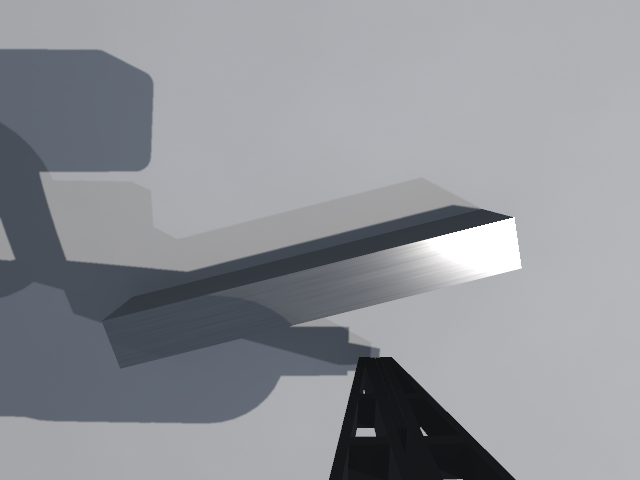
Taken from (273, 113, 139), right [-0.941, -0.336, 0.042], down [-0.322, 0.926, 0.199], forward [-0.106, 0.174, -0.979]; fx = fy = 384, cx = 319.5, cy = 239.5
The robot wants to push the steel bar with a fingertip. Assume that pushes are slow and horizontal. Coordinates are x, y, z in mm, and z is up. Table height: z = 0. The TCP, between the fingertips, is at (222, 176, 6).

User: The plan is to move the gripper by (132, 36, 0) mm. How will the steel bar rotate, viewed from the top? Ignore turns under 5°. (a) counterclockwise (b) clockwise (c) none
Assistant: c

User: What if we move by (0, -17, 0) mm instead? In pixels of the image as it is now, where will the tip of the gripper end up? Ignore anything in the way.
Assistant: (391, 327)

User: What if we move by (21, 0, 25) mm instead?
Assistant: (326, 390)
